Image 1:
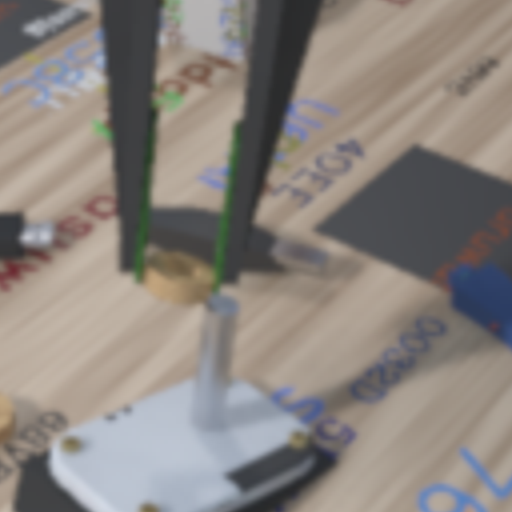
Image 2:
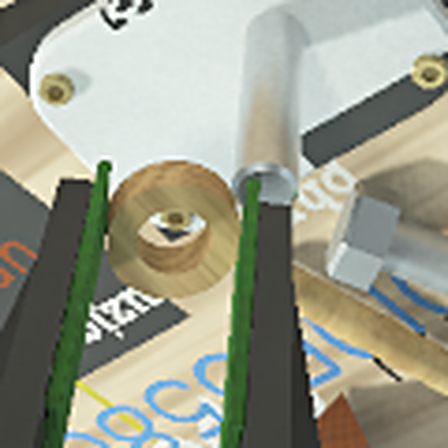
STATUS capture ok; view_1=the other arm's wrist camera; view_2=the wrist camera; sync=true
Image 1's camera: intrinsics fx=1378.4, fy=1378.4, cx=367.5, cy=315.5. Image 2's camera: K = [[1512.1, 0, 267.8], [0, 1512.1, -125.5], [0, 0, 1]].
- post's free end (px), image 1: (222,301)
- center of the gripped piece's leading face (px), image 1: (175,289)
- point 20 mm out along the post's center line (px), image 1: (233,215)
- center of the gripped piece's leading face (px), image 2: (171,216)
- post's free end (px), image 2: (264,193)
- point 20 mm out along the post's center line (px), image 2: (255,330)
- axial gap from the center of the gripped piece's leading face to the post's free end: 3.0 mm
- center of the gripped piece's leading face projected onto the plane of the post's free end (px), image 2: (174,197)
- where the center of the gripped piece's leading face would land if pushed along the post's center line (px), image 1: (173,301)
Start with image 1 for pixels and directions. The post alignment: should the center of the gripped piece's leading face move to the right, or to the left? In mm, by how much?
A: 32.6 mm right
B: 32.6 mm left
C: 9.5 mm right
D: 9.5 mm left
C
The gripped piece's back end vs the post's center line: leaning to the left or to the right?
right
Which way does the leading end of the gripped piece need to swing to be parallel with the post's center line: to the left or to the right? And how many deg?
right, 8 degrees
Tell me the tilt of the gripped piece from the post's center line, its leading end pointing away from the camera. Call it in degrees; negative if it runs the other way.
-7
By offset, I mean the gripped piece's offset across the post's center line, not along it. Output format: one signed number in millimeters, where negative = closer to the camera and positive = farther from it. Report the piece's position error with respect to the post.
-2.1
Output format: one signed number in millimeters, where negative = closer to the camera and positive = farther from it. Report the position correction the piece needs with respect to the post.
2.1
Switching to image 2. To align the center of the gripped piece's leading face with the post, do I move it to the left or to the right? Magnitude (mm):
right, 9.6 mm
